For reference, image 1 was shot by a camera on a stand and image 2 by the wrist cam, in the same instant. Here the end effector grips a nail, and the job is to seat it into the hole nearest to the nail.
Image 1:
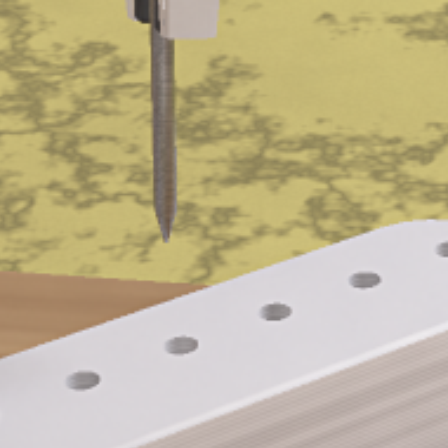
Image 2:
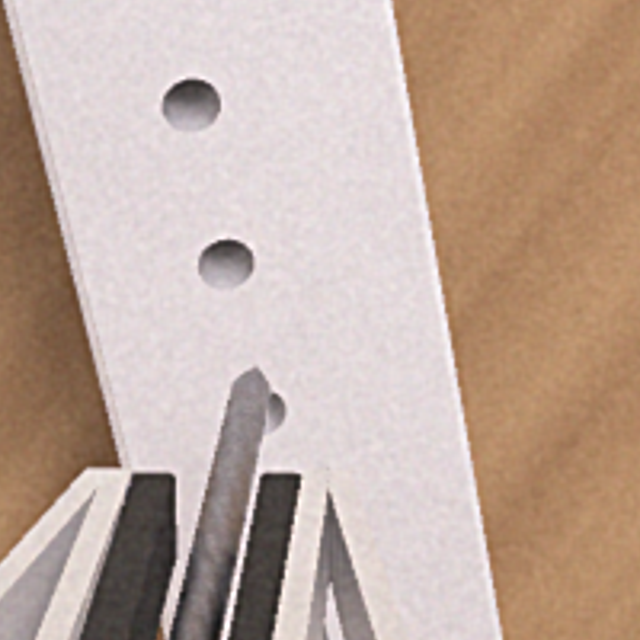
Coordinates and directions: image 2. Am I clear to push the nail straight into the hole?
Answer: Not yet. Swing the nail's tail end 10° to the right and 12° further from the camera, pivoting on its tip. Then slide it straight in.
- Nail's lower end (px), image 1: (166, 242)
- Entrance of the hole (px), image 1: (180, 345)
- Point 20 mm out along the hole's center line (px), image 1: (161, 194)
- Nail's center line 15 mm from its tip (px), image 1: (163, 112)
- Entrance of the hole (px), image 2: (226, 264)
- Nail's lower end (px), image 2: (256, 368)
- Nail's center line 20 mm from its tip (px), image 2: (227, 496)
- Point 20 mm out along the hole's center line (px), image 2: (261, 412)
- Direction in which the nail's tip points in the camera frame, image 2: [0.02, -0.25, 0.97]
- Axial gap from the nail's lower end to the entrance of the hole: 14.1 mm
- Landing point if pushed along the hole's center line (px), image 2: (231, 268)
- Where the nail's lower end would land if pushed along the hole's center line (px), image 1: (179, 347)
